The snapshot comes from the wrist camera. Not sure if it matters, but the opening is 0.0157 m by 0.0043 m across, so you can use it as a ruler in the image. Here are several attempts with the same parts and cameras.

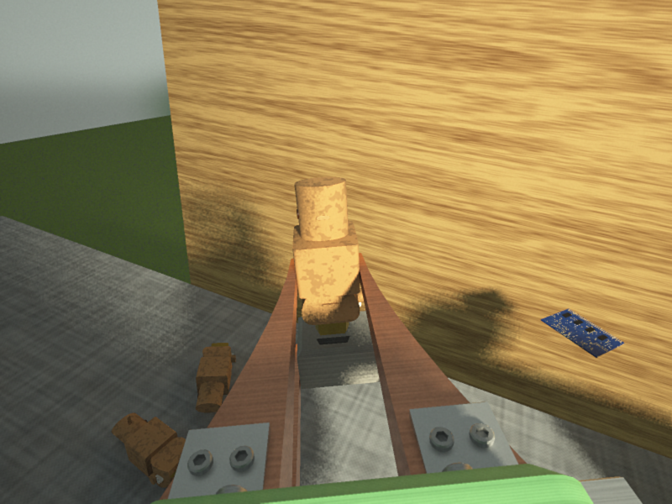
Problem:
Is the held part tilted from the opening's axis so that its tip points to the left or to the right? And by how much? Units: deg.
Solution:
0 deg
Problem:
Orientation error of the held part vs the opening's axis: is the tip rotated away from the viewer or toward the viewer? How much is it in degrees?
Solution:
0 deg
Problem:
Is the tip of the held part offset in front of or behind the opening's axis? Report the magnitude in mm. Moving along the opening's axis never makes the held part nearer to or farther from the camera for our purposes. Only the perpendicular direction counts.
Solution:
0 mm
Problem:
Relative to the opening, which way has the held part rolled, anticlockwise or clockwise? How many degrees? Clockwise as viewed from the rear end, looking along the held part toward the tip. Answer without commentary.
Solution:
0 deg
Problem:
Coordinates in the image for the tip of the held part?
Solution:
[332, 331]
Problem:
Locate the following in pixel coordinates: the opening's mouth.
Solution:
[333, 340]
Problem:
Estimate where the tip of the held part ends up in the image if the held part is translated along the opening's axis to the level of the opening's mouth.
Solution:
[333, 340]

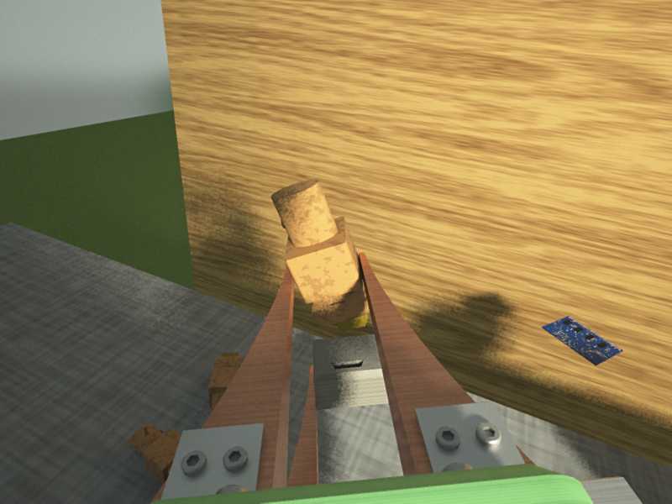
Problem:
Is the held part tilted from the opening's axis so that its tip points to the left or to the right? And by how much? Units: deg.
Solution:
15 deg right
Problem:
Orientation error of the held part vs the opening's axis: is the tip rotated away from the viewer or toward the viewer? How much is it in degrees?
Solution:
2 deg away
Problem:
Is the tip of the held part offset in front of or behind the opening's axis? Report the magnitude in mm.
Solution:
0 mm
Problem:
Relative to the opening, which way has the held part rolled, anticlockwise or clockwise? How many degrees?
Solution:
3 deg clockwise
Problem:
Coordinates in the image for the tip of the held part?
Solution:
[353, 326]
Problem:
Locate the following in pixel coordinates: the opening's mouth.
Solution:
[347, 364]
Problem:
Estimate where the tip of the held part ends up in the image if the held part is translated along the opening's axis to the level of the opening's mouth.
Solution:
[355, 363]

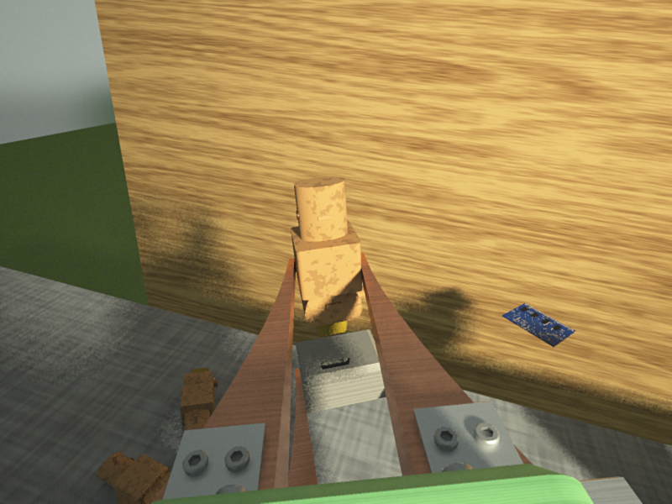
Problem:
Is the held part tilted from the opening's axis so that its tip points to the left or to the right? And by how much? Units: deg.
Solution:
0 deg
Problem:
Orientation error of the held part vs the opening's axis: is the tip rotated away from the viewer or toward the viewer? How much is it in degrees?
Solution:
0 deg
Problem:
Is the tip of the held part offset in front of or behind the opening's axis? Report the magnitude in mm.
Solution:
0 mm
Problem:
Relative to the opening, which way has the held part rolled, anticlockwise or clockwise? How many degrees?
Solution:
0 deg
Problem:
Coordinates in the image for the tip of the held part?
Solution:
[332, 331]
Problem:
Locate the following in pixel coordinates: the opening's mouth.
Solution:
[335, 363]
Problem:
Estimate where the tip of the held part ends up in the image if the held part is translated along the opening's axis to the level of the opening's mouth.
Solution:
[334, 363]

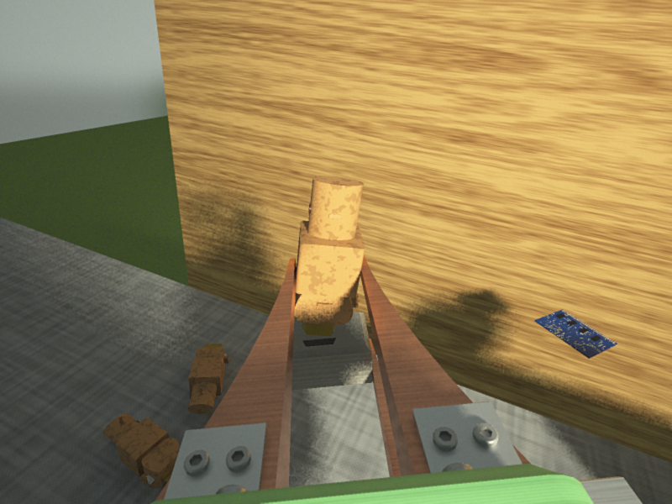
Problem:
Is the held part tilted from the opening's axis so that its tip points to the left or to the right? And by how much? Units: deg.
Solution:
11 deg left
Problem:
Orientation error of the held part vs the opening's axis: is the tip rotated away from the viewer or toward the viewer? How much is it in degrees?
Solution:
1 deg toward
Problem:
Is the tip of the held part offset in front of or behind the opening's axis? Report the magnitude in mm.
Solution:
2 mm in front
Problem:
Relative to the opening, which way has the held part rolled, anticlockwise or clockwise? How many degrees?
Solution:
0 deg
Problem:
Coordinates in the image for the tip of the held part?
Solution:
[318, 333]
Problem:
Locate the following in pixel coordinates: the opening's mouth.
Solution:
[319, 342]
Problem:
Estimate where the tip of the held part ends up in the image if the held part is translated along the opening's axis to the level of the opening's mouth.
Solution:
[319, 345]

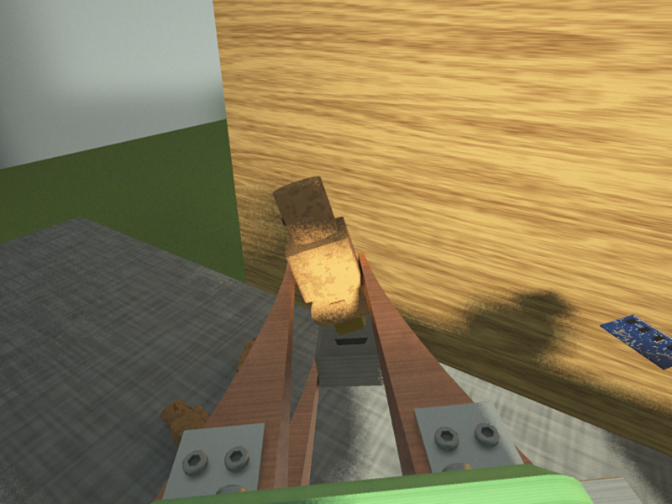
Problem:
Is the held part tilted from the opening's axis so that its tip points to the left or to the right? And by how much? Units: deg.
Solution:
11 deg right
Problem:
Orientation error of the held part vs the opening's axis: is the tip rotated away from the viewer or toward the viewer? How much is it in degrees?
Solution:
1 deg toward
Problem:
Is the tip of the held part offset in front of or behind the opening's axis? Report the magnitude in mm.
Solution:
2 mm in front
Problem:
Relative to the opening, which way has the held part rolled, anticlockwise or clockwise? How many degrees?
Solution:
7 deg anticlockwise
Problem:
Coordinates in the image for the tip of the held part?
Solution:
[351, 329]
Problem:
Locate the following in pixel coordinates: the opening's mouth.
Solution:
[351, 341]
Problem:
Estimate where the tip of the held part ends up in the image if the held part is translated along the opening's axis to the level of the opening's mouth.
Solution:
[353, 343]

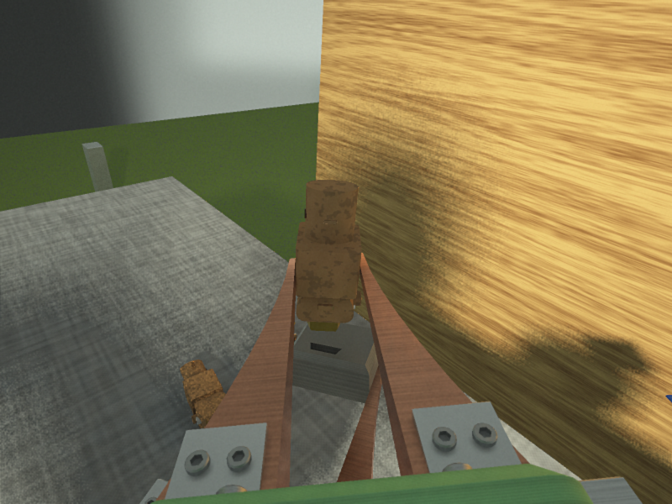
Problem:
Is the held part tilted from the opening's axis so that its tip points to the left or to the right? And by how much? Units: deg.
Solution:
7 deg left
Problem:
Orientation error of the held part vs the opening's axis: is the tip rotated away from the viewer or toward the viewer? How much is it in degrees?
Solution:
5 deg away
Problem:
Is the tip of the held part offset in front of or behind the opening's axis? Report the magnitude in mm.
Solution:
3 mm behind
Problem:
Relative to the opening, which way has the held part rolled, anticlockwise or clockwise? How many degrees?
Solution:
20 deg anticlockwise
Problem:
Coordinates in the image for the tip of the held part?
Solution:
[323, 328]
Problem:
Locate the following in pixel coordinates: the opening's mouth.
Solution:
[324, 348]
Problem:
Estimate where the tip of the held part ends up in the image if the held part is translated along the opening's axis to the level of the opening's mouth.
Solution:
[325, 344]

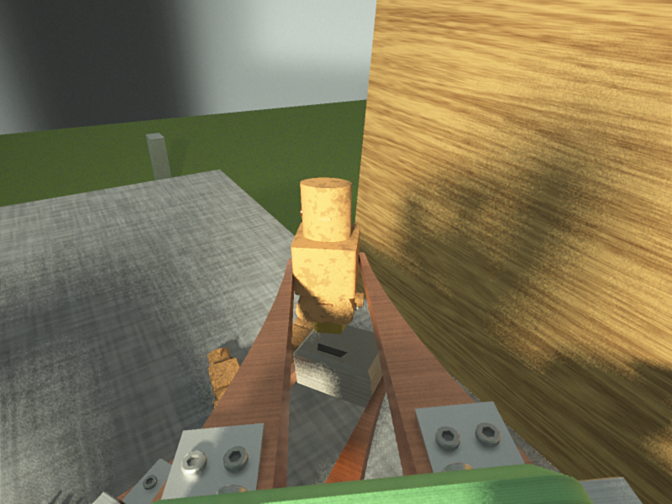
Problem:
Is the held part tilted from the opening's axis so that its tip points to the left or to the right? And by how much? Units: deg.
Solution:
3 deg left
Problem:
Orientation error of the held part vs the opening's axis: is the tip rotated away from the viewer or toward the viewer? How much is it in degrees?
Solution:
2 deg away
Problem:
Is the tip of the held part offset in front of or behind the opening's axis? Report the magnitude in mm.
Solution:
0 mm
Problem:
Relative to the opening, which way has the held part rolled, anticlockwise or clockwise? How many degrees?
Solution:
20 deg anticlockwise
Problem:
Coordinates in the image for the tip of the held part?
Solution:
[328, 330]
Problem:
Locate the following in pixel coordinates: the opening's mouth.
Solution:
[330, 350]
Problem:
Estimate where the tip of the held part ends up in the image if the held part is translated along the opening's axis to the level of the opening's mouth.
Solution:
[330, 350]
